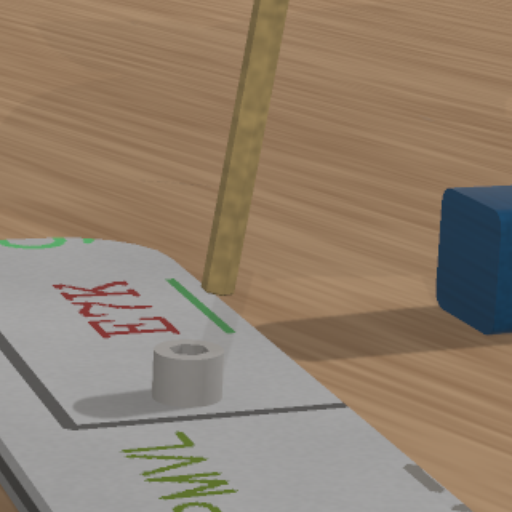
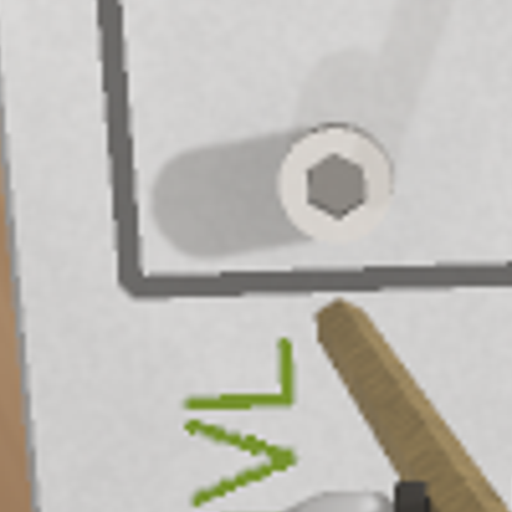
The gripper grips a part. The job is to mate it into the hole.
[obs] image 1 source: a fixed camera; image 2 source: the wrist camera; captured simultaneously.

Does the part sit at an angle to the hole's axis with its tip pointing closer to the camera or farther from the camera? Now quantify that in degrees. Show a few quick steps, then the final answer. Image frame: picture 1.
If it were straight, the part would be seen about 74° from end-on
It's seen about 76° from end-on
Its back end leans 76 - 74 = 2° farther from the camera, so its tip points closer to the camera
Answer: closer, 2°
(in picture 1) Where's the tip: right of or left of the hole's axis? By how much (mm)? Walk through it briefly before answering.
Tip at (217, 291), hole at (189, 349)
Gap along the axis ≈ 7.7 mm
Pushed straight in, it lands at (213, 371)
Its miss has a component of 25.3 px right
Scale that way ≈ 10.72 px/mm
Offset = 25.3 / 10.72 = 2.4 mm
Answer: right, 2.4 mm
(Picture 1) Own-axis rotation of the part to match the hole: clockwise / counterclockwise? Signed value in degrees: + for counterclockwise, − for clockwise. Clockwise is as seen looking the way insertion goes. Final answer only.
-1
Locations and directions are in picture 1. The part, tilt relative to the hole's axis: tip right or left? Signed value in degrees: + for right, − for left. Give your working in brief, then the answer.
Tip at (217, 291)
20 mm back along its center line: (256, 81)
If it were straight, that would be at (226, 79)
The difference has a component of 29.9 px right
At about 11.18 px/mm, that's 29.9 / 11.18 = 2.7 mm
Its back end leans asin(2.7 / 20) = 8° that way, so its tip points left
Answer: -8
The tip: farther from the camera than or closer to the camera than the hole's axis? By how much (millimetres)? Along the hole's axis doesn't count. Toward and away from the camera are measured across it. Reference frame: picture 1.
closer, 6.7 mm
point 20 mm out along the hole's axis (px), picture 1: (197, 146)
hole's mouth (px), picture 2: (336, 186)
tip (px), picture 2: (339, 324)
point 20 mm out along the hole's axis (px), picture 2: (321, 221)
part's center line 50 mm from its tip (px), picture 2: (460, 507)
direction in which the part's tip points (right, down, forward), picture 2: [-0.24, -0.26, 0.94]
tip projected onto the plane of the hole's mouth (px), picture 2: (344, 306)
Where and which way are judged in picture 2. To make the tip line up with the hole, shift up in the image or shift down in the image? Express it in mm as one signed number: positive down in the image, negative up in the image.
-7.1
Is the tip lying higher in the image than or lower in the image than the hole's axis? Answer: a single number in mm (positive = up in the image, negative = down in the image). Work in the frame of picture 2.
-7.1
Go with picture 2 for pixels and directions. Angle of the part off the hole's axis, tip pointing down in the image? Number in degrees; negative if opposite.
-1
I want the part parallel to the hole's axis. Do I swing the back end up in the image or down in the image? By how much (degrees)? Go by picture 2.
up, 1°
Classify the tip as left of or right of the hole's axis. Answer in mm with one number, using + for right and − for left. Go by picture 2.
+0.3
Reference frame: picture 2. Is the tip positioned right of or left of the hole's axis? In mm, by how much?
right, 0.3 mm
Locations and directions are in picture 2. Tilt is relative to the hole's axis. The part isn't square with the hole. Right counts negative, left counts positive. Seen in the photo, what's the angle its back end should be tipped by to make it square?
8°
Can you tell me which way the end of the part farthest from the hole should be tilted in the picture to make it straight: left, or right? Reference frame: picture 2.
Left
